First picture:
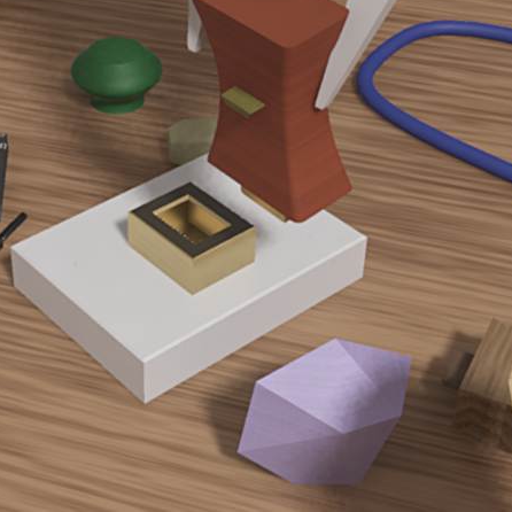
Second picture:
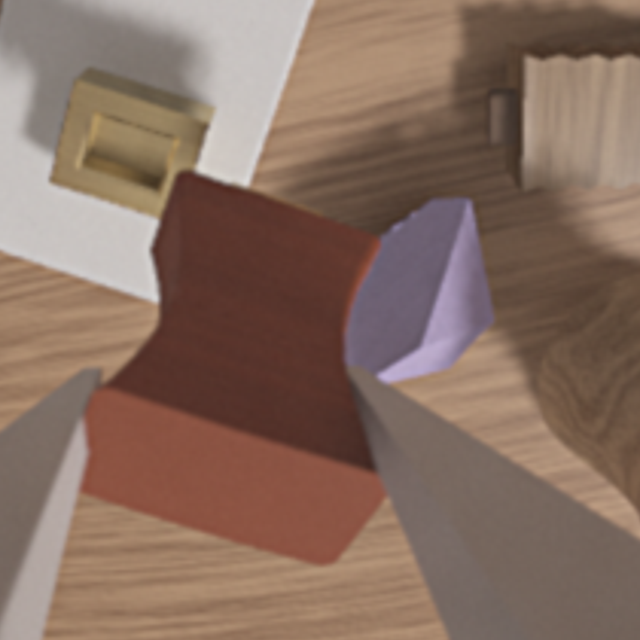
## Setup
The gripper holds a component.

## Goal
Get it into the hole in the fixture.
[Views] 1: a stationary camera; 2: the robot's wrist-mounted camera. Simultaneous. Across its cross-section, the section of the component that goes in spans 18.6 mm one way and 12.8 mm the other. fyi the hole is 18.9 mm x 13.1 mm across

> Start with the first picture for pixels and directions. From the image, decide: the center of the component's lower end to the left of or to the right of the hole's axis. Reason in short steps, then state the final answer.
Tip at [279, 198], hole at [191, 218]
Gap along the axis ≈ 24.2 mm
Pushed straight in, it lands at [275, 263]
Its miss has a component of 85.2 px to the right
Scale that way ≈ 3.29 px/mm
Offset = 85.2 / 3.29 = 25.9 mm
Final answer: Right
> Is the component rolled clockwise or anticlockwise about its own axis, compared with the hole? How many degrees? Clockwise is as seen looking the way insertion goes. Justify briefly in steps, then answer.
Across its tip, its midline runs from [263, 208] to [295, 188]
Matched to the hole, that would run from [263, 208] to [294, 187]
So it's rolled about 1° clockwise
Final answer: 1° clockwise
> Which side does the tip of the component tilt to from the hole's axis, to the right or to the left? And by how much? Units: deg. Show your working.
Tip at [279, 198]
50 mm back along its center line: [269, 56]
If it were straight, that would be at [289, 44]
The difference has a component of 19.8 px to the left
At about 3.86 px/mm, that's 19.8 / 3.86 = 5.1 mm
Its rear end leans asin(5.1 / 50) = 6° that way, so its tip points to the right
Final answer: 6° right
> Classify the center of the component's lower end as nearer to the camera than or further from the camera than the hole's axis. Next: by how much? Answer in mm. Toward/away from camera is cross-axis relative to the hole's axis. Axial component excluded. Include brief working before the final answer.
The first picture: tip at [279, 198], hole at [191, 218]
The second picture: tip at [267, 222], hole at [126, 154]
Let g be the gap along the axis, d the offset away from the first picture's camera, and s the offset to the right in the first picture
s ≈ 25.9 mm
In the first picture it looks 6.2 mm out along the axis: 0.8 g + 0.6 d - 0.03 s = 6.2
In the second picture it looks 30.2 mm across the axis (right is positive): -0.89 d + 0.46 s = 30.2
Solving: g = 24.1 mm, d = -20.5 mm
Final answer: 20.5 mm nearer
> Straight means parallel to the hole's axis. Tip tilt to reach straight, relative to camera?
6° toward the camera.
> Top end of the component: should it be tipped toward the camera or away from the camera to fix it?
away
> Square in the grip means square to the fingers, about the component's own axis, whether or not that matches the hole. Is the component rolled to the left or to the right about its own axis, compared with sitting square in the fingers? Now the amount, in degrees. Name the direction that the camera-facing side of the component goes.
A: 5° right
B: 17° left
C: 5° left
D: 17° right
B
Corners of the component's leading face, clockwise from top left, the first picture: [243, 194], [274, 174], [316, 202], [284, 223]
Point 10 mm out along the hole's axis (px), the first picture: [191, 192]
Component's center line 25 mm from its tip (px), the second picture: [255, 297]
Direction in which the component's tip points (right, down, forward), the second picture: [0.16, -0.54, 0.83]
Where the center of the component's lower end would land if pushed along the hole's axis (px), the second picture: [271, 180]
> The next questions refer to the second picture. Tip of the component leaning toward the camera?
Yes
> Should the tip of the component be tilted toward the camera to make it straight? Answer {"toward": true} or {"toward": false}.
{"toward": false}
